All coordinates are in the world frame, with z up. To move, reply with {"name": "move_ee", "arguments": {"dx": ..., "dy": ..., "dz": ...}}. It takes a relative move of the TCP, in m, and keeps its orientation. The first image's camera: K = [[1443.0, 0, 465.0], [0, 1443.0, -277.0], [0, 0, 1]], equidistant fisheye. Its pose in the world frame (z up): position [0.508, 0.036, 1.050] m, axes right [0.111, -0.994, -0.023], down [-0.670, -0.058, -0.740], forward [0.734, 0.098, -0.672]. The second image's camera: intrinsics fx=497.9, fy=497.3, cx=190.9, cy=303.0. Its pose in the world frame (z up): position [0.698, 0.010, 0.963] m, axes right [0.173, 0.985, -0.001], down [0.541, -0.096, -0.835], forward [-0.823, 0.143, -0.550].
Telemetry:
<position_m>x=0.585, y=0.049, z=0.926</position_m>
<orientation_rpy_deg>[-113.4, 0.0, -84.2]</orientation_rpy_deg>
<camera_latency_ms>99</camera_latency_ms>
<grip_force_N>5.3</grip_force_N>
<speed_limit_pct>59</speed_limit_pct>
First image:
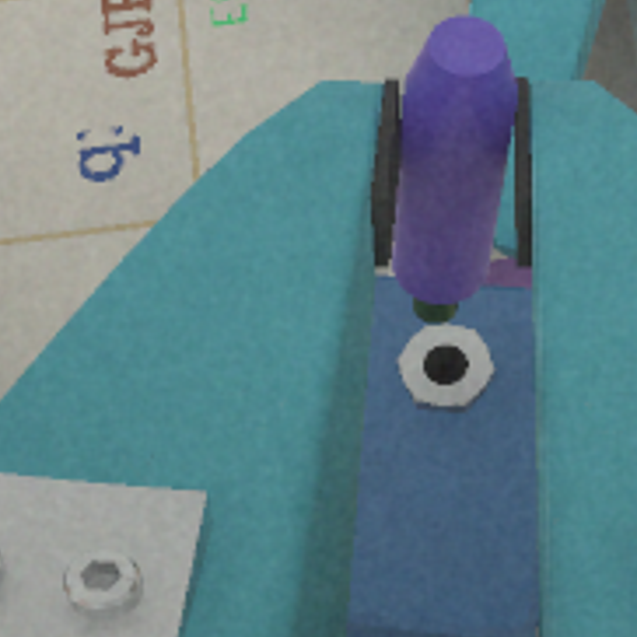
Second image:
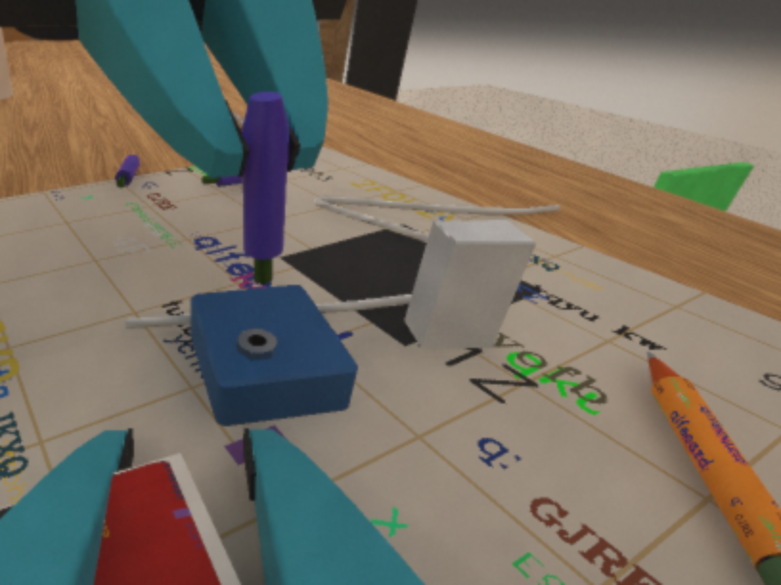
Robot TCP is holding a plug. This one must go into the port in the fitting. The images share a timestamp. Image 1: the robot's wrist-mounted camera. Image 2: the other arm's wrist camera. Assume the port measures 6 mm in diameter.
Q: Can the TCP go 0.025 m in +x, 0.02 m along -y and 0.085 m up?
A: {"name": "move_ee", "arguments": {"dx": 0.025, "dy": -0.020, "dz": 0.085}}
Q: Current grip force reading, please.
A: 5.3 N
